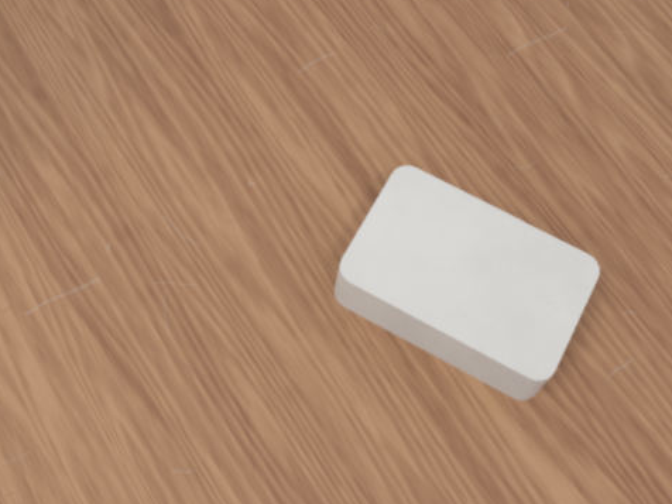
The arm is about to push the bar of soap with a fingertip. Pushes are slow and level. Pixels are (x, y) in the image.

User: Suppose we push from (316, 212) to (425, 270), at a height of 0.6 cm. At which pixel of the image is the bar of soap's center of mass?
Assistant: (463, 280)

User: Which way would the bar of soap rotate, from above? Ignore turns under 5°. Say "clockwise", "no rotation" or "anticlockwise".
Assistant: no rotation
